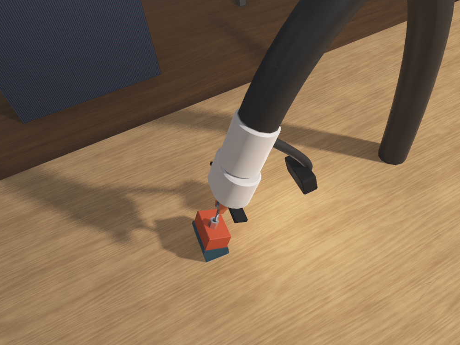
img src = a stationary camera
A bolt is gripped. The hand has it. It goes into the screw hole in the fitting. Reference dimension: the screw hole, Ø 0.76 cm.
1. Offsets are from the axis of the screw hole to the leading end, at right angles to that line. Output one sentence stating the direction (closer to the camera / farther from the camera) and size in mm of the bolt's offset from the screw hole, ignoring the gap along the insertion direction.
The bolt is 5.4 mm closer to the camera.
